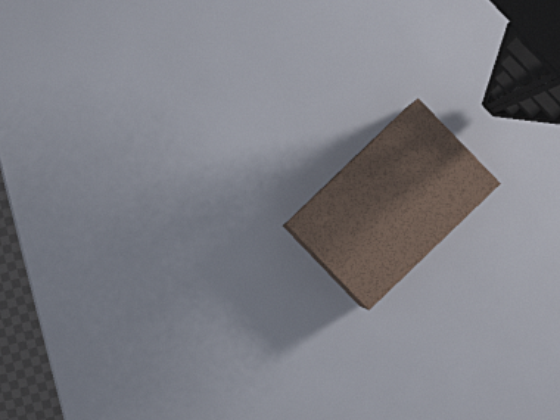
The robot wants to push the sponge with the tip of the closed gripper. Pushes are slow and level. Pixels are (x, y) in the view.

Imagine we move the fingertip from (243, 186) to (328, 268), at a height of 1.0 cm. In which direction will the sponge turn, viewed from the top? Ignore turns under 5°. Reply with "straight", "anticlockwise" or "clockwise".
anticlockwise
